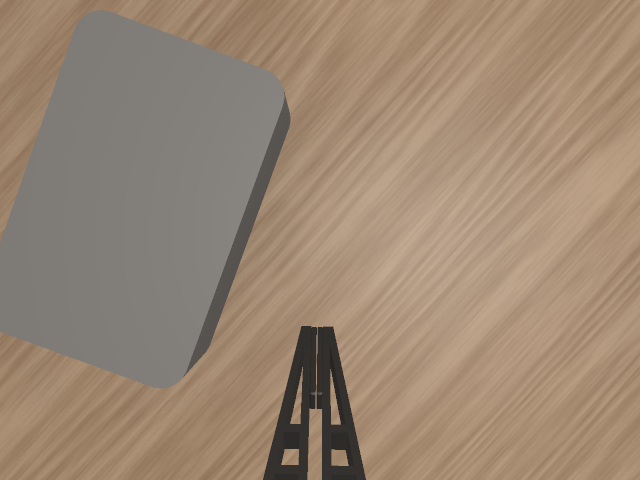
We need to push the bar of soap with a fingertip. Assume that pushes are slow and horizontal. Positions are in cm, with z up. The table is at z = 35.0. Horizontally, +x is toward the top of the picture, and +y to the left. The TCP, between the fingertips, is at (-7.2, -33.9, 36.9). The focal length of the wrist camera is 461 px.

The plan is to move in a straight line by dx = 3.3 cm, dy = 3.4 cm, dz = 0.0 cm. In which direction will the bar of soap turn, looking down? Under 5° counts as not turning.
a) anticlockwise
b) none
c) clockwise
a

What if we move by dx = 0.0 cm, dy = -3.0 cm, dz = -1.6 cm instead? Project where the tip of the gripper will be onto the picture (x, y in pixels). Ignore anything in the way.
(422, 321)

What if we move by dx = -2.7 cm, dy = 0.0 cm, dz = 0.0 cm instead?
(317, 443)

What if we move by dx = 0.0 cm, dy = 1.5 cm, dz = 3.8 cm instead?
(225, 389)
